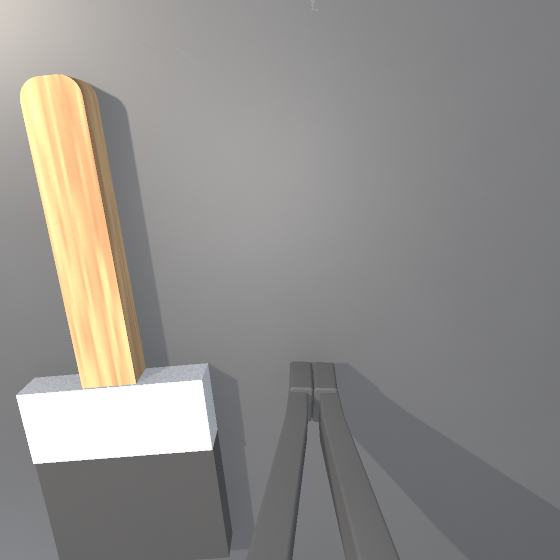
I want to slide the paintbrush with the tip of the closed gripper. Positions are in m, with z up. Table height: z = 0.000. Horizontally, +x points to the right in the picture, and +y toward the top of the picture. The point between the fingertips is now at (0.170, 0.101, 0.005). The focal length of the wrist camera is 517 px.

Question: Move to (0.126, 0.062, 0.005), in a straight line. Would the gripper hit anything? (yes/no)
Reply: yes

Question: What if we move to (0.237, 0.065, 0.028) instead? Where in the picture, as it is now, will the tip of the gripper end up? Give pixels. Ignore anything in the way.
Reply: (525, 517)
